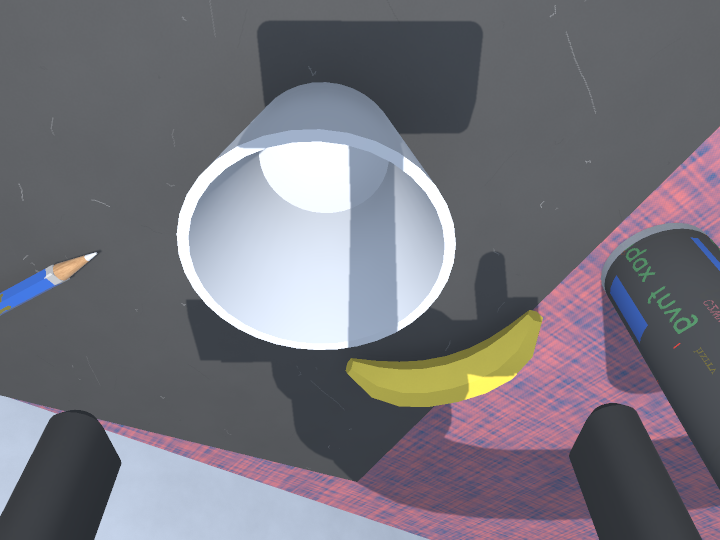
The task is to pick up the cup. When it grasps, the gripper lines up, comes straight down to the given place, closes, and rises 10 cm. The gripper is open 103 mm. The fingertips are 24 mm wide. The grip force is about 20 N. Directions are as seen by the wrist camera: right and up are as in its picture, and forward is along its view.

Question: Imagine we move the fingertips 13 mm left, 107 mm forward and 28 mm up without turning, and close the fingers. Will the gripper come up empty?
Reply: Yes.

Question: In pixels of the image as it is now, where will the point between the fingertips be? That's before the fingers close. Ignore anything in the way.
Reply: [323, 289]

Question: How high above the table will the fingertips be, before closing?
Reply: 33 mm
